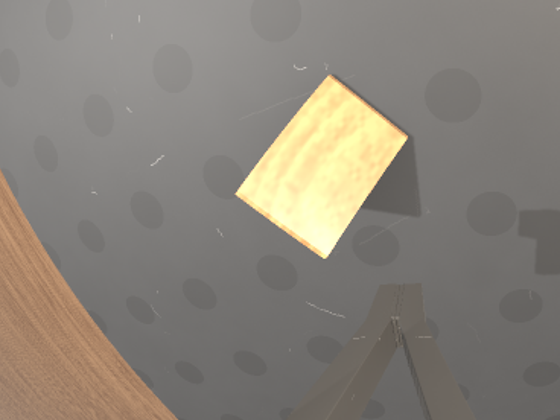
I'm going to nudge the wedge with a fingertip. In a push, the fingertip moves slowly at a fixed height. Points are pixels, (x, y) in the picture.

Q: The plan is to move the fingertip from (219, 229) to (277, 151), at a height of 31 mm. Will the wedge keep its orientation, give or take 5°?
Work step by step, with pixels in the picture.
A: In the picture, it goes mostly up.
The center of mass is at (321, 167). Projected to the push's height, it's at (309, 185).
The push's line passes left of the center of mass.
Pushing up, left of the center of mass, turns it clockwise.
Answer: No
